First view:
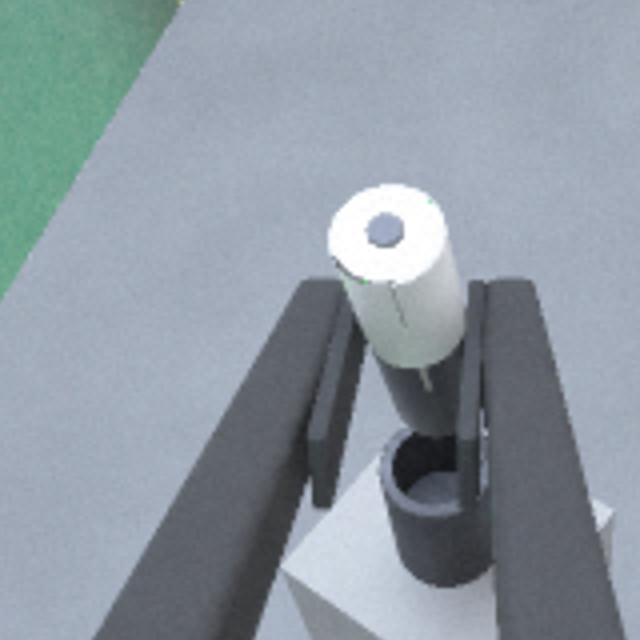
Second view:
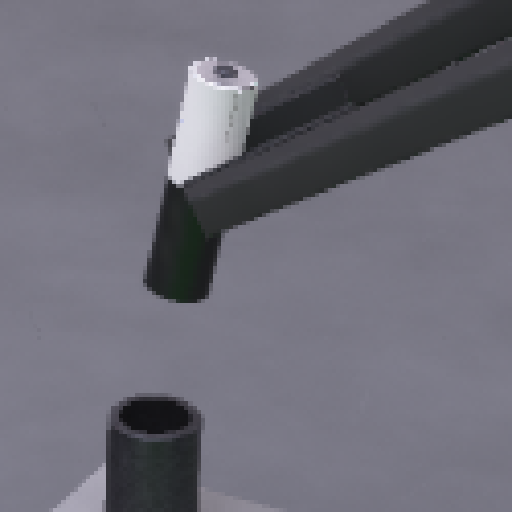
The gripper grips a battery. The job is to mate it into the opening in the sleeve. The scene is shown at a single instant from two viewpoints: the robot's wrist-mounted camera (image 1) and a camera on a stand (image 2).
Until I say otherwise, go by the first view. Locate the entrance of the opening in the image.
(436, 464)
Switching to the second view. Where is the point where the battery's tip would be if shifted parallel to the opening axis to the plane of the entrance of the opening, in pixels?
(171, 408)
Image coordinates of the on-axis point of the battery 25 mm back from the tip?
(200, 183)
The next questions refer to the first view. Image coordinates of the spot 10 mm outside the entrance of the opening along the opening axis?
(431, 435)
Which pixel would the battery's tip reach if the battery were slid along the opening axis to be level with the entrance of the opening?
(453, 484)
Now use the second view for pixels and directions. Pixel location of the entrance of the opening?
(155, 416)
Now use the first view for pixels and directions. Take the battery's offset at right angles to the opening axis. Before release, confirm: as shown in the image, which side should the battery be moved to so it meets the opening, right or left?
Left
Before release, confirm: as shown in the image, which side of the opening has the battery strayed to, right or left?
Right
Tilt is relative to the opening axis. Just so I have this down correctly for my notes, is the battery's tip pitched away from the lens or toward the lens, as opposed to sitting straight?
Away
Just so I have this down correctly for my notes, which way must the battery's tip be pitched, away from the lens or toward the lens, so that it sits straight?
Toward
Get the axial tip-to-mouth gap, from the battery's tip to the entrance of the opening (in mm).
29.1
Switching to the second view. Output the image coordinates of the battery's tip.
(176, 287)
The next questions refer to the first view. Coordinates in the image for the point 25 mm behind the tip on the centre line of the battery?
(416, 324)
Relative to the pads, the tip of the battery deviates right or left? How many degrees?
4° right
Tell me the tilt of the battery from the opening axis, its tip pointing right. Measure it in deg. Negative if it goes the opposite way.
+4
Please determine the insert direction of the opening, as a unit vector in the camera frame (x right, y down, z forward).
[0.03, 0.61, 0.79]
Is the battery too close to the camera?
Yes.
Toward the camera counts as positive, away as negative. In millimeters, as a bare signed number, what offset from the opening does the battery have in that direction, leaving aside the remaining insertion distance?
4.5
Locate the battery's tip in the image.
(440, 395)
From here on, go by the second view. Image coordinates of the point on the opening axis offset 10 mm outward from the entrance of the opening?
(156, 375)
